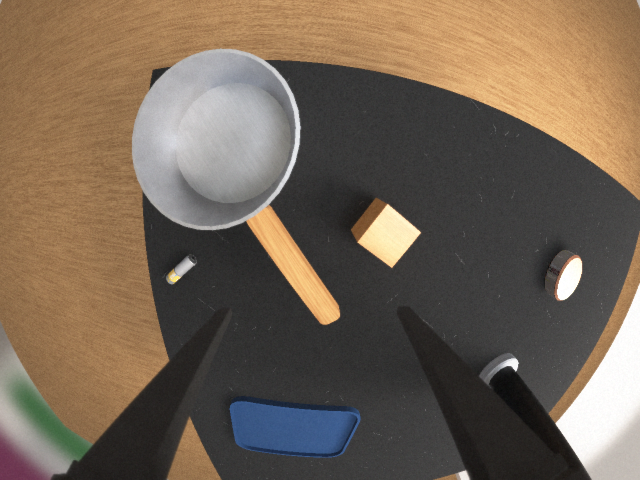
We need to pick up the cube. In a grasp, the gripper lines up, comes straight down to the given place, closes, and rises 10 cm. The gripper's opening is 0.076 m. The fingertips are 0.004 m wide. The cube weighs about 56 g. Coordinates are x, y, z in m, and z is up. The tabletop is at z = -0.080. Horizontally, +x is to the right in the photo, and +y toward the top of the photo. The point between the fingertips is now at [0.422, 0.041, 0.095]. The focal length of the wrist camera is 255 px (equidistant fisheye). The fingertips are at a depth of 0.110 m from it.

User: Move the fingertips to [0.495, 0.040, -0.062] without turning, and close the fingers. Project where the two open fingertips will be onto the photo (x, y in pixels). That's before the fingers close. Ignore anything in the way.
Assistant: [348, 227] and [416, 227]

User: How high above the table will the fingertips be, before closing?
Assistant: 0.018 m

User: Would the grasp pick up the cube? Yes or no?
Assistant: Yes
